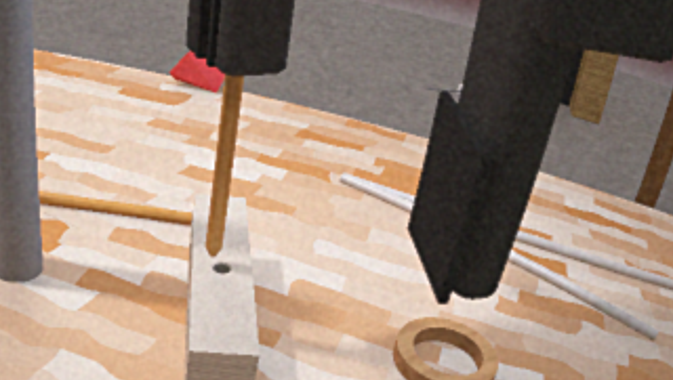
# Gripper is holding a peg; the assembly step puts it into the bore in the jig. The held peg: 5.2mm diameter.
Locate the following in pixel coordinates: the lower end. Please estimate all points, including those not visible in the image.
(212, 255)

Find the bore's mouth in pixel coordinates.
(221, 267)

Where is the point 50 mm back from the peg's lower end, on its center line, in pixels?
(231, 99)

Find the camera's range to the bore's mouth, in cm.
21.8 cm

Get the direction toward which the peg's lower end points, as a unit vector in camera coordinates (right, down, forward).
[-0.07, 0.82, 0.57]

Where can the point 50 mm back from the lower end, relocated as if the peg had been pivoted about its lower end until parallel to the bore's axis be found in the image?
(229, 97)

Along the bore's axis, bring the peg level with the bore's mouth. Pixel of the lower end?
(211, 263)
